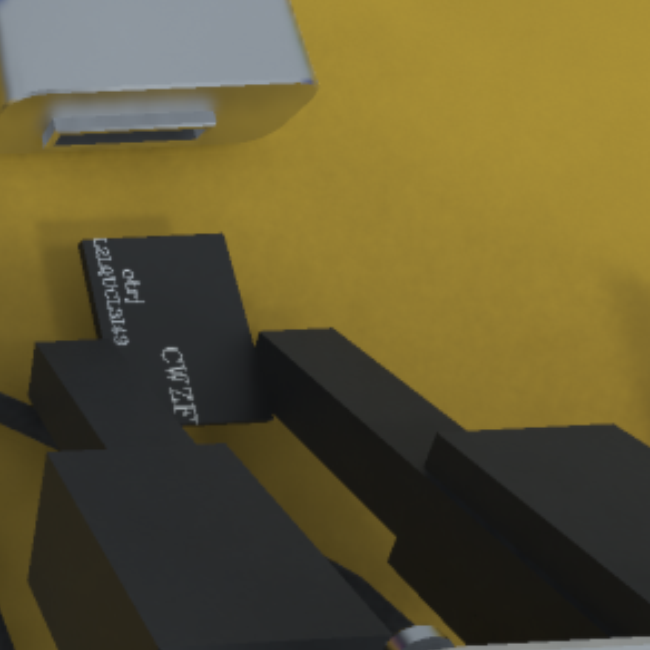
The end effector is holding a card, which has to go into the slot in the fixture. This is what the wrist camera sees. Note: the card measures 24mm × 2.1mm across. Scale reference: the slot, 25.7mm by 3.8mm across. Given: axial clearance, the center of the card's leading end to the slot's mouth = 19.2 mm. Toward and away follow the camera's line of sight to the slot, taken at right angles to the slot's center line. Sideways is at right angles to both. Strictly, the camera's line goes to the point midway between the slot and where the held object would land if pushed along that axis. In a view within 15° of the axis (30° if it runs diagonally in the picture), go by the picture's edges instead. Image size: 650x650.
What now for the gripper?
It's lined up and straight, so guide it straight in.
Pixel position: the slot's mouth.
[129, 137]
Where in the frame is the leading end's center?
[150, 238]
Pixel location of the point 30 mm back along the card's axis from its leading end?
[191, 412]
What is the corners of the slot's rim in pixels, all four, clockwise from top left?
[60, 135], [206, 128], [196, 139], [53, 146]
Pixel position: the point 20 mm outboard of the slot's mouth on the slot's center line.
[154, 241]
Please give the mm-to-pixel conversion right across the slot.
6.3
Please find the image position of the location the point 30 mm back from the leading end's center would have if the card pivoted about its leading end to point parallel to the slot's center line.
[191, 412]
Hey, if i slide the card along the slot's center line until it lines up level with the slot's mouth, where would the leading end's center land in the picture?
[126, 139]
